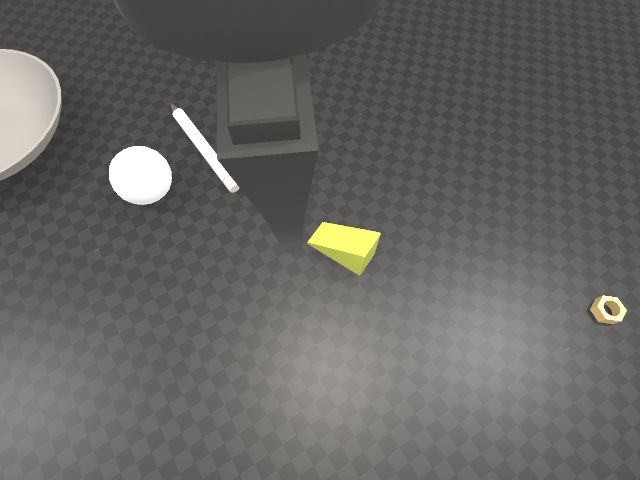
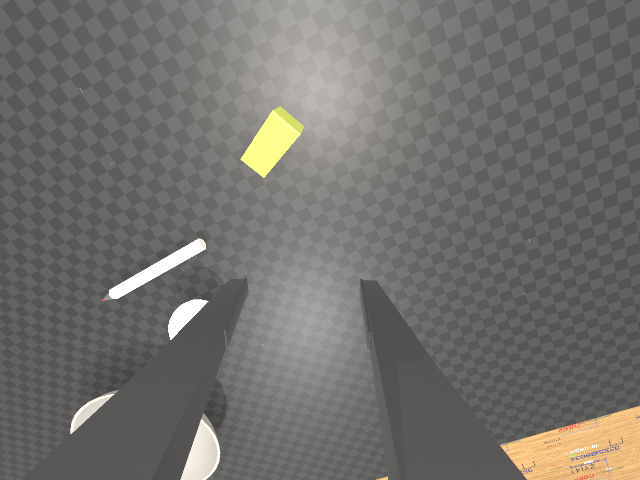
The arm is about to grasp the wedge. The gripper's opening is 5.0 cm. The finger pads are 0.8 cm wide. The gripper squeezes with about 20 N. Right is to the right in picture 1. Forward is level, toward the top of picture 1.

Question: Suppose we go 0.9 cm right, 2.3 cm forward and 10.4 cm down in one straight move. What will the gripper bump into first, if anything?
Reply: Nothing
